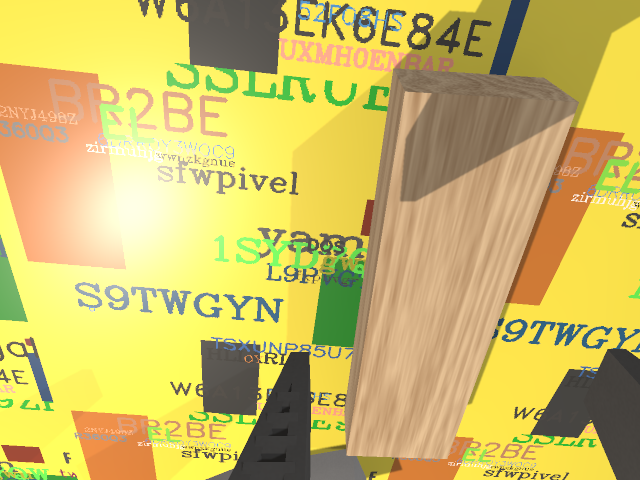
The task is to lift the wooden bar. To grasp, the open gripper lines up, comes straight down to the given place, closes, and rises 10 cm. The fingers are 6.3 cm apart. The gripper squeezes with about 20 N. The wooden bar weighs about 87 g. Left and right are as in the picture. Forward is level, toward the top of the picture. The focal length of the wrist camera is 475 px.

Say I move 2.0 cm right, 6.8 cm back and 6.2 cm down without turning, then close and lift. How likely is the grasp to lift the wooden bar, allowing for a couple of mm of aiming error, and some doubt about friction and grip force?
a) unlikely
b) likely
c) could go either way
a

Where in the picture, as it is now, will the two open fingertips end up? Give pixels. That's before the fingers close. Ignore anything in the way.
(364, 366) and (518, 365)
